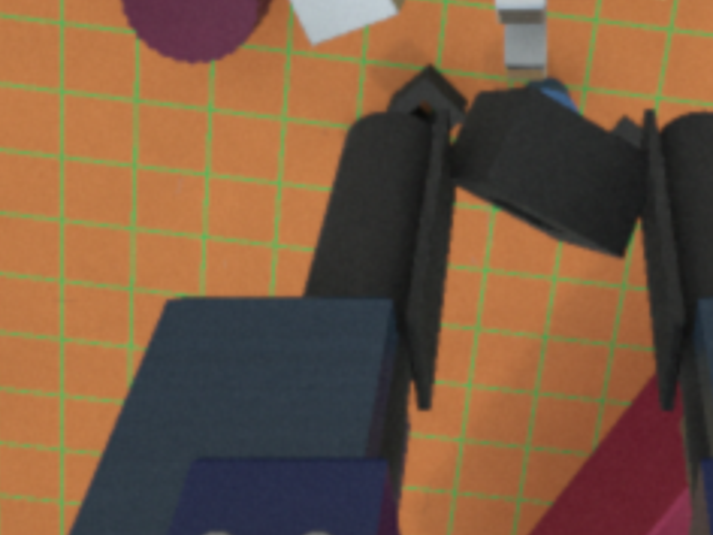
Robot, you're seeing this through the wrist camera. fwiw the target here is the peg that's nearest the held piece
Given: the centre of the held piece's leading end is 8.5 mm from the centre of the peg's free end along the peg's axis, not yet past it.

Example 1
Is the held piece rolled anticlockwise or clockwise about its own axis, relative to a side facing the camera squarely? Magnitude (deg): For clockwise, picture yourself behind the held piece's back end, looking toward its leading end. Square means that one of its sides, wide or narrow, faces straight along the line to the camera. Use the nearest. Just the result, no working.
Clockwise, 22°

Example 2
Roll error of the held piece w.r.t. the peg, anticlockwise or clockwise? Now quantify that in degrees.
Clockwise, 27°

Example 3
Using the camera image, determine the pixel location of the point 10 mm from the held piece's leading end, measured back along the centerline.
(534, 192)

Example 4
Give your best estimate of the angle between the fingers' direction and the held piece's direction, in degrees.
40°

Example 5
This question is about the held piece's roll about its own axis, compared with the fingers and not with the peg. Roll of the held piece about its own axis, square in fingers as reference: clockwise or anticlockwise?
Clockwise

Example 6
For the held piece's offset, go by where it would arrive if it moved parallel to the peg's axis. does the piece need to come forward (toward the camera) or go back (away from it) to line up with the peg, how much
back, 4 mm

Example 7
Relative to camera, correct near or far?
Far

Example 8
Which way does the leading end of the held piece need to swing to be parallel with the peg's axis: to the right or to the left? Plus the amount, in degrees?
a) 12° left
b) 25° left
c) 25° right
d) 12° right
b

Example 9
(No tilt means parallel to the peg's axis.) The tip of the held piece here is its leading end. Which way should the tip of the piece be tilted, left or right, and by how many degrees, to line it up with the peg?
Left, 25 degrees

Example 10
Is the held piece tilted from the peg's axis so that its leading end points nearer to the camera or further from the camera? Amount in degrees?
Nearer, 2°

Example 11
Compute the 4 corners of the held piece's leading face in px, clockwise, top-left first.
(476, 90), (531, 84), (664, 162), (592, 157)

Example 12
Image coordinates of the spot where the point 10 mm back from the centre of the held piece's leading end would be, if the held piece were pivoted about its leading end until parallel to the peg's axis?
(565, 199)

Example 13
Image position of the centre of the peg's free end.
(525, 74)

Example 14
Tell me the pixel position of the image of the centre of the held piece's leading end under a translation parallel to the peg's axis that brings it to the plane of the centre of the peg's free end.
(564, 65)

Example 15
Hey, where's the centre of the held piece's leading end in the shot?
(564, 124)
